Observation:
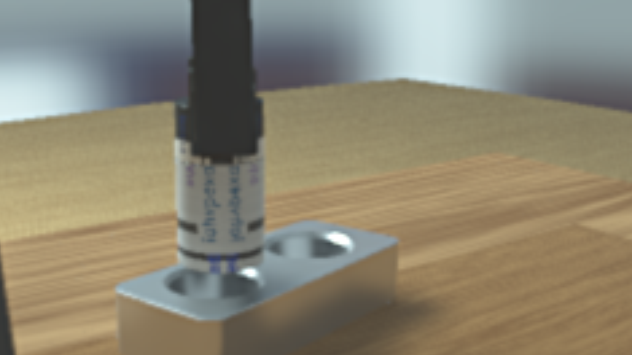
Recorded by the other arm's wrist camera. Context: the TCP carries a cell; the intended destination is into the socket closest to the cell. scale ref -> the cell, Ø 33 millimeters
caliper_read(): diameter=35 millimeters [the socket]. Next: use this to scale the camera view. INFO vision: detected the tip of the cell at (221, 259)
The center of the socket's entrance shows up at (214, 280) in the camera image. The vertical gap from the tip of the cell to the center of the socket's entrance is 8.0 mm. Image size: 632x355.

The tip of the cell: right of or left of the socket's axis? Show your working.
Bottom at (221, 259), socket at (214, 280)
Gap along the axis ≈ 8.0 mm
Pushed straight in, it lands at (221, 279)
Its miss has a component of 7.7 px right
Scale that way ≈ 2.62 px/mm
Offset = 7.7 / 2.62 = 2.9 mm
Final answer: Right
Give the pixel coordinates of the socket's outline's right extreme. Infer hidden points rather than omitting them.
(259, 279)
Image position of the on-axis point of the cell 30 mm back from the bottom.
(220, 182)
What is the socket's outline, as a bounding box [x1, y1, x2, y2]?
[168, 265, 259, 296]
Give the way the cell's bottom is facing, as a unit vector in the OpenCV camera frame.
[0.04, 0.97, 0.23]
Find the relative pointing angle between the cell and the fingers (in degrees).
0°
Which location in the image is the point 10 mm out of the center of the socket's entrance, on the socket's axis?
(213, 255)
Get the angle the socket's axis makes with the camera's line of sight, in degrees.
71°
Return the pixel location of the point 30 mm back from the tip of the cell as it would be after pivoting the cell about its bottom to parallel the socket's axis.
(220, 182)
